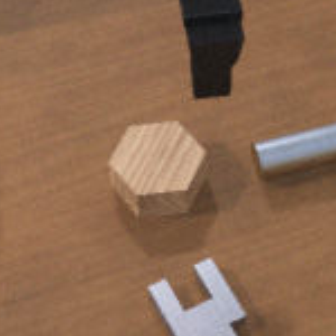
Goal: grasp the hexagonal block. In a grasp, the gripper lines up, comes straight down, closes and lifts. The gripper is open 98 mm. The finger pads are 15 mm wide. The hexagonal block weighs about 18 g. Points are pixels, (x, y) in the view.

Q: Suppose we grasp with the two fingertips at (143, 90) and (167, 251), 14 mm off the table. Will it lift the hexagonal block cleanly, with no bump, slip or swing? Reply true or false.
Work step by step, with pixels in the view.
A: Way in: clear.
The fingers overlap it by 6 mm from their tips.
Width at the pads: 41 mm
Once gripped, the pads press on it head-on.
Weight: about 18 g
Center of mass: (158, 169), 2 mm horizontally from the middle of where it's gripped
The pads can hold that.
Answer: true
